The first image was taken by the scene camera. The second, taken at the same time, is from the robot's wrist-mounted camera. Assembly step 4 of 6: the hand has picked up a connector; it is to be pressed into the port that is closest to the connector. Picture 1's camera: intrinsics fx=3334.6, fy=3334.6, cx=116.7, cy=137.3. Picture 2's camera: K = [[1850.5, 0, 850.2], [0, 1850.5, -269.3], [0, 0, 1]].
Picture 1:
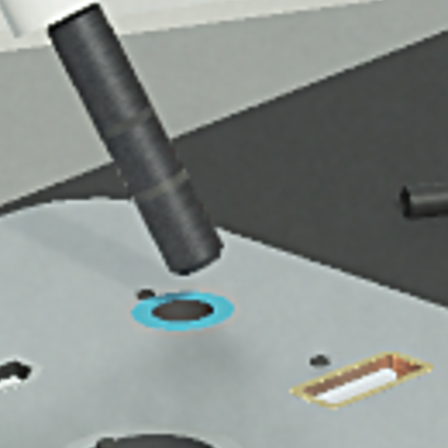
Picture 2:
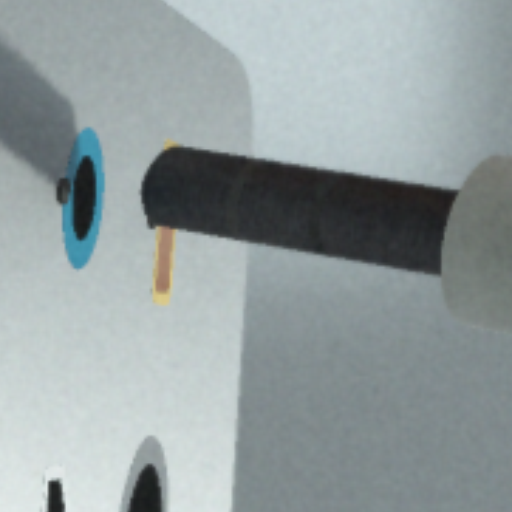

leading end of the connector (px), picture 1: (201, 266)
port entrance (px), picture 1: (182, 310)
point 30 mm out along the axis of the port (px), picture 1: (168, 36)
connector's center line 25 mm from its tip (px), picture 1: (91, 53)
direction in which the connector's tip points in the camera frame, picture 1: [0.46, 0.88, 0.10]
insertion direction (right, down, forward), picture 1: [0.06, 0.95, 0.32]
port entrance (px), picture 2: (83, 197)
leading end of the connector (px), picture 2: (160, 184)
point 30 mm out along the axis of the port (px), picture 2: (472, 186)
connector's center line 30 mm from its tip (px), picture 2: (486, 239)
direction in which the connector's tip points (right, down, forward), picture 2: [-0.94, -0.05, 0.34]
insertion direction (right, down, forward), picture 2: [-0.99, 0.00, -0.11]
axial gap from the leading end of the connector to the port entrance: 5.2 mm
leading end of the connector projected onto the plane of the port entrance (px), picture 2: (92, 186)
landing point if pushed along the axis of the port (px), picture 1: (203, 313)

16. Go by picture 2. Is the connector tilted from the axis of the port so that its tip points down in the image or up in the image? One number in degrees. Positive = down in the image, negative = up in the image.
-9

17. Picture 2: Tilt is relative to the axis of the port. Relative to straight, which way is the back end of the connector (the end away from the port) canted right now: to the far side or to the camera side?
Camera side

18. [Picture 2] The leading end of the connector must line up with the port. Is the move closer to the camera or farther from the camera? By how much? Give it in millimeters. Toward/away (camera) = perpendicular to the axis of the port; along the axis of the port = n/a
closer, 2.1 mm

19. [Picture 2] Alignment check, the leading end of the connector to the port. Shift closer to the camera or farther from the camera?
closer
